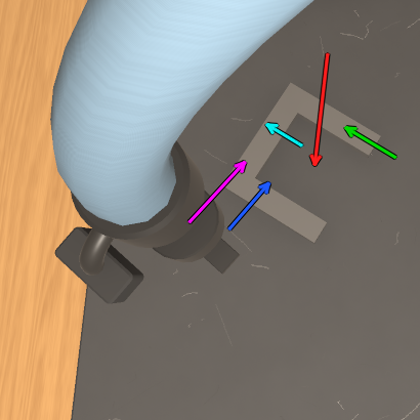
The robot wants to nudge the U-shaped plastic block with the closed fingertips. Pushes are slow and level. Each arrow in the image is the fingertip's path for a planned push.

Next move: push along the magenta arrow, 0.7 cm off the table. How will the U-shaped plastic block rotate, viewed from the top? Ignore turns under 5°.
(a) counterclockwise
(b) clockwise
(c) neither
b
